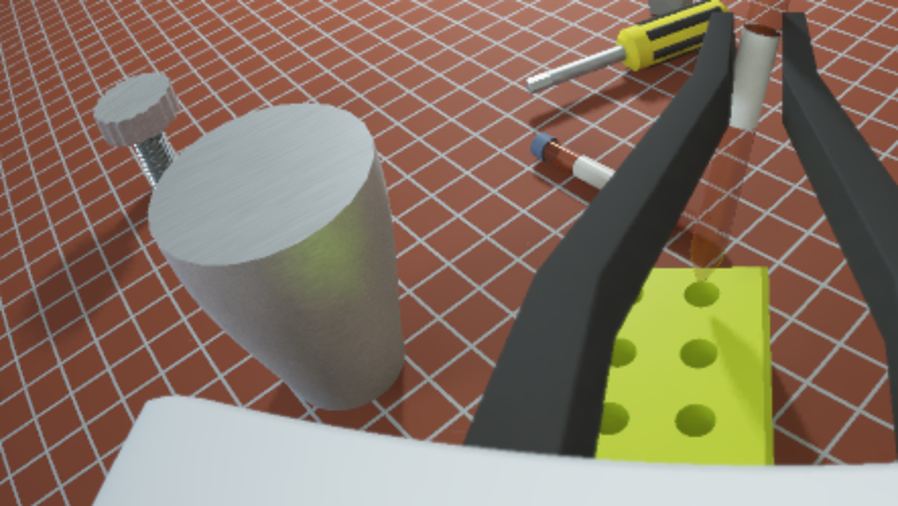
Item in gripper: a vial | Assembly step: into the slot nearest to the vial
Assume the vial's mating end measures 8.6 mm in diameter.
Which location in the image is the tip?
(700, 280)
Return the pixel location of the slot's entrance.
(701, 294)
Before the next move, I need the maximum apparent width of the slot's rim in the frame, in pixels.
36 px
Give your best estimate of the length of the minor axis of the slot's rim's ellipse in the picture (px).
26 px
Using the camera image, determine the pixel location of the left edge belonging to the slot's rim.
(683, 295)
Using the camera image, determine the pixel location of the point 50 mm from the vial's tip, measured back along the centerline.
(744, 101)
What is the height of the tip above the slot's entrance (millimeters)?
4.8 mm
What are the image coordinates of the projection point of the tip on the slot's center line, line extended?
(700, 281)
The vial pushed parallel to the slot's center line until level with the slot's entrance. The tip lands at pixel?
(701, 292)
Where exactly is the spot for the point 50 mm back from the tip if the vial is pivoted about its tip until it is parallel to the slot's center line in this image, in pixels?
(686, 121)
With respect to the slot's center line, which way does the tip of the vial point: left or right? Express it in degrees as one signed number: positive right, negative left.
-16
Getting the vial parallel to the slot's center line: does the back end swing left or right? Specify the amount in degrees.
left, 16°
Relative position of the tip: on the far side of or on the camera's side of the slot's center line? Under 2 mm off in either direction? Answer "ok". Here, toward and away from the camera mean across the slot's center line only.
ok
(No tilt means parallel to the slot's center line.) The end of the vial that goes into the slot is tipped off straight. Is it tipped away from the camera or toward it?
toward
